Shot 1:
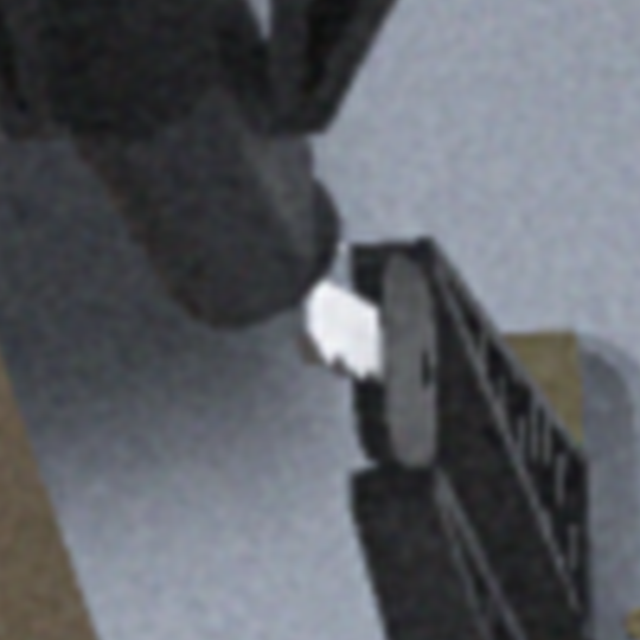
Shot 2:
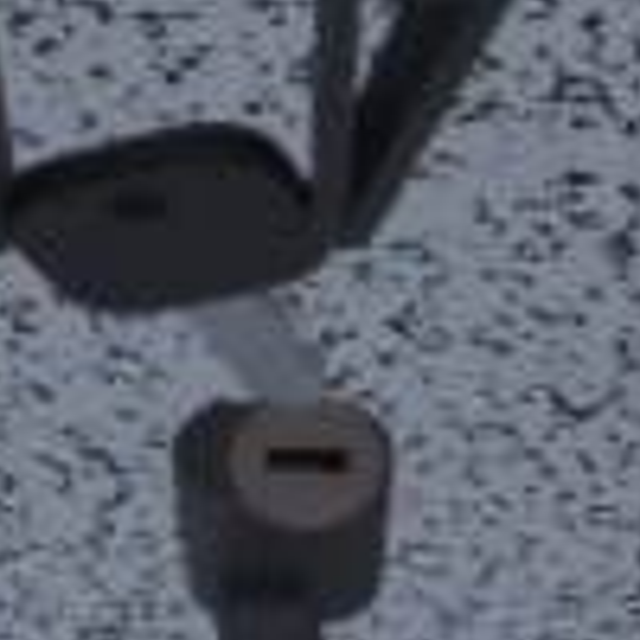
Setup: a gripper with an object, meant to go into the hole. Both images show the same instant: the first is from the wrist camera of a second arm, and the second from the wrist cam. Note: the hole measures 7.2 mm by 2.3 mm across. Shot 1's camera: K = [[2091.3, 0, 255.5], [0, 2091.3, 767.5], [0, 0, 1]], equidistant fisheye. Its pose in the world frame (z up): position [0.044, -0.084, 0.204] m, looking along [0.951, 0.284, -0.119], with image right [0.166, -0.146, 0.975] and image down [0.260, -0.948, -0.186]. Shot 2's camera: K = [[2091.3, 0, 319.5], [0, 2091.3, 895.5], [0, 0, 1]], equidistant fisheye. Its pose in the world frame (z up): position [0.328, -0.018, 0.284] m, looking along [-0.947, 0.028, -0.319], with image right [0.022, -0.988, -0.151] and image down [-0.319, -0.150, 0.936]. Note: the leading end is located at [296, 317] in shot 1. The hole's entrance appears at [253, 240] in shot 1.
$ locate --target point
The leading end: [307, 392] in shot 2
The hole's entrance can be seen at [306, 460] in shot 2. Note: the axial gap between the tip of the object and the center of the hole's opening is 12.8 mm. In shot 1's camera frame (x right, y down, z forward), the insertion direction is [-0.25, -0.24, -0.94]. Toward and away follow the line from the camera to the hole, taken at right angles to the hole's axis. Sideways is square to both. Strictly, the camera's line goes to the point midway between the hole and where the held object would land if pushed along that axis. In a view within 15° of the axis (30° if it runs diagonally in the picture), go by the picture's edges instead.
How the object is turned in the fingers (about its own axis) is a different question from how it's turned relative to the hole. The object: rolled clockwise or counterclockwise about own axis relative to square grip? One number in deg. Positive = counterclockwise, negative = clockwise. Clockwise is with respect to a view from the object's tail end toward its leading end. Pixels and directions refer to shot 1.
+4
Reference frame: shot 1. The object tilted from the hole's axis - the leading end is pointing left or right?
Left
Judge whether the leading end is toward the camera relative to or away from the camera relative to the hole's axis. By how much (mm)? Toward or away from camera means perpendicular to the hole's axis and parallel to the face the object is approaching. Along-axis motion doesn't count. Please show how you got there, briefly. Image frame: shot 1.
Shot 1: leading end at [296, 317], hole at [253, 240]
Shot 2: leading end at [307, 392], hole at [306, 460]
Let g be the gap along the axis, d the offset away from shot 1's camera, and s the offset to the right in shot 1
s ≈ 0.1 mm
In shot 1 it looks 6.8 mm out along the axis: 0.53 g - 0.85 d = 6.8
In shot 2 it looks 5.4 mm out along the axis: 0.43 g + 0.37 d - 0.82 s = 5.4
Solving: g = 12.8 mm, d = 0.0 mm
Final answer: 0.0 mm
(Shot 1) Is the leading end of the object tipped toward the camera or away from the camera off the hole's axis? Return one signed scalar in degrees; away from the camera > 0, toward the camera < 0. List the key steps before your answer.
Leading end at [296, 317]
30 mm back along its center line: [393, 363]
If it were straight, that would be at [374, 463]
The difference has a component of 72.8 px away from the camera
At about 9.92 px/mm, that's 72.8 / 9.92 = 7.3 mm
Its tail end leans asin(7.3 / 30) = 14° that way, so its leading end points toward the camera
Final answer: -14
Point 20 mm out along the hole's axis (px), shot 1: [316, 357]
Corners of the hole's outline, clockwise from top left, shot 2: [265, 447], [349, 448], [349, 472], [264, 471]
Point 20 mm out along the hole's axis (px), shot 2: [307, 347]
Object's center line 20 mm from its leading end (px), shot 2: [222, 289]
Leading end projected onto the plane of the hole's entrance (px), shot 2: [307, 461]
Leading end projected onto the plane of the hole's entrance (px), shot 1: [255, 240]
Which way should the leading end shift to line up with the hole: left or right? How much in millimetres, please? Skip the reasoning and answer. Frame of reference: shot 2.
0.0 mm
